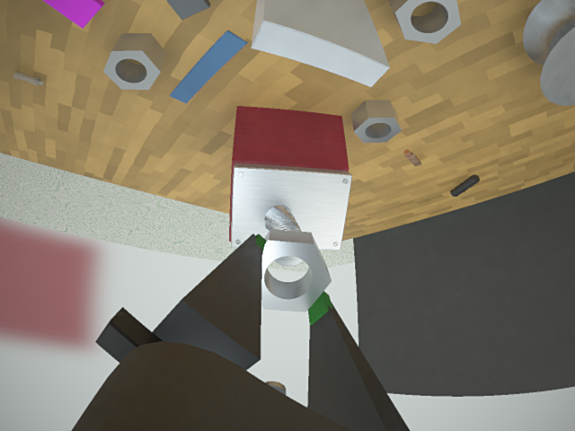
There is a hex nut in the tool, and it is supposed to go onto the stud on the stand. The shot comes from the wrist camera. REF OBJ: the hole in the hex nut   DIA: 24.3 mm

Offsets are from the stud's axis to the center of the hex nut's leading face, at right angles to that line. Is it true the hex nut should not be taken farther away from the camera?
Yes

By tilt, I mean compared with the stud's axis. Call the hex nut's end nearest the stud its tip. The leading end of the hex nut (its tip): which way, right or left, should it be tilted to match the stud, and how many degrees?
Left, 6°

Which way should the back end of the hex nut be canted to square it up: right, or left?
It should be canted right.

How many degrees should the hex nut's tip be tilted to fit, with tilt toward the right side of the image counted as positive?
-6°

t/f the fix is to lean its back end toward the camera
false

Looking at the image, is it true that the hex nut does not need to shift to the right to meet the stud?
No

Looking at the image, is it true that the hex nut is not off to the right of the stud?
Yes
